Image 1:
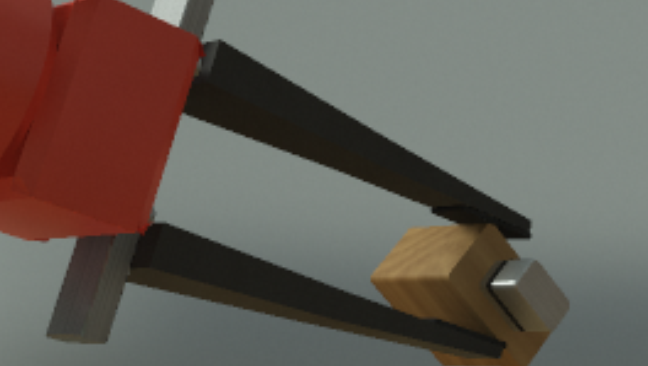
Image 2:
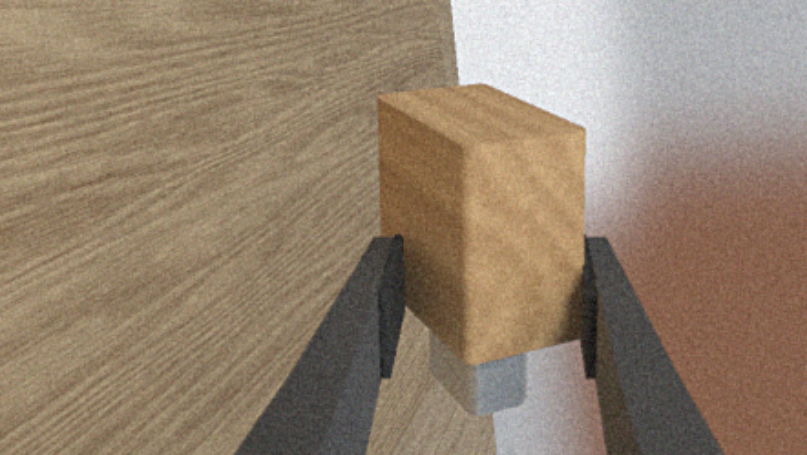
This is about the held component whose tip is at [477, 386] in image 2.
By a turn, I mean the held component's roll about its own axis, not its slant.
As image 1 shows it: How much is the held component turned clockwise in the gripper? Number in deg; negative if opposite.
+27

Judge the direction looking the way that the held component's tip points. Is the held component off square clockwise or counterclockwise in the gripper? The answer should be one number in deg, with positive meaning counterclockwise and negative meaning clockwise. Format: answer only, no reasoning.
+27

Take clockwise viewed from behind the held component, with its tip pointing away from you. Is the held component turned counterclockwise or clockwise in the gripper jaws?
counterclockwise
